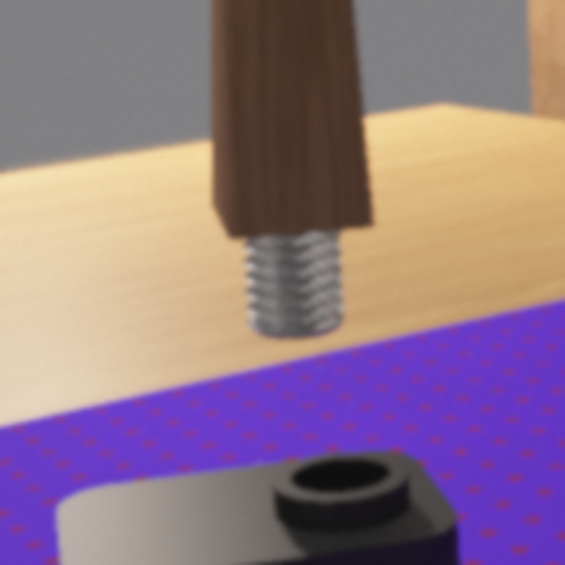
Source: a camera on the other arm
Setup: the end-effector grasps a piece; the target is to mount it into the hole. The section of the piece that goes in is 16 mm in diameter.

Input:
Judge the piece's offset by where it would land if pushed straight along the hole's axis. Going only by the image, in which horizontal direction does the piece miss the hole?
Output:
Leftward
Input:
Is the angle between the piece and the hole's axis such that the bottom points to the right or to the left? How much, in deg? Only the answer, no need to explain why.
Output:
left, 2 deg
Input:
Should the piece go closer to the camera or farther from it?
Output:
Farther
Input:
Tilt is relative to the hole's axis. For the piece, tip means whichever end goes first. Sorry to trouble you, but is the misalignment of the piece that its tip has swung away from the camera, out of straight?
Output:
Yes
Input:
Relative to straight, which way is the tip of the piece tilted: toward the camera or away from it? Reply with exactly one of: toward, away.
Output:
away
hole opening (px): [340, 475]
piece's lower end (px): [296, 324]
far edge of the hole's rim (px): [338, 458]
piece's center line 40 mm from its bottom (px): [284, 75]
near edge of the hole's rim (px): [342, 493]
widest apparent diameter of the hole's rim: 101 px
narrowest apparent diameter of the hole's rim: 35 px
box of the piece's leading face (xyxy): [251, 309, 341, 340]
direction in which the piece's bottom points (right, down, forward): [0.02, 0.92, 0.39]
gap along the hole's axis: 0.0283 m
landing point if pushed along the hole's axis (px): [310, 488]
